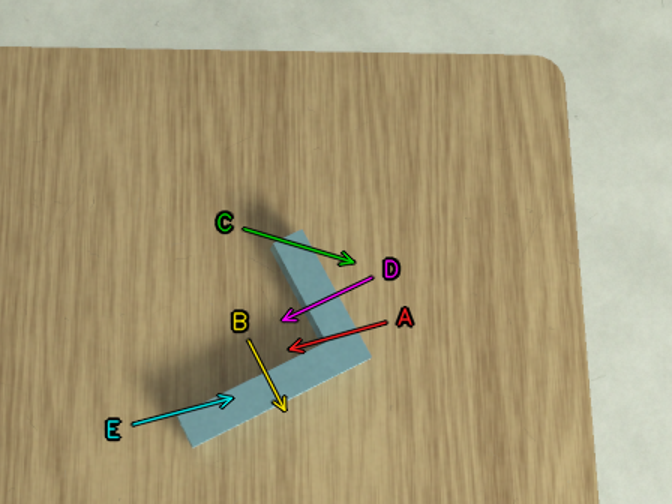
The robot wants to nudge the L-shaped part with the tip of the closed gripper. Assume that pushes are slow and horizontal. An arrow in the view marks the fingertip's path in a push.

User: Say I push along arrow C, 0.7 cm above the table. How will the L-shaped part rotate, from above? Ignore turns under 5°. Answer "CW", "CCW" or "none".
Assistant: CW
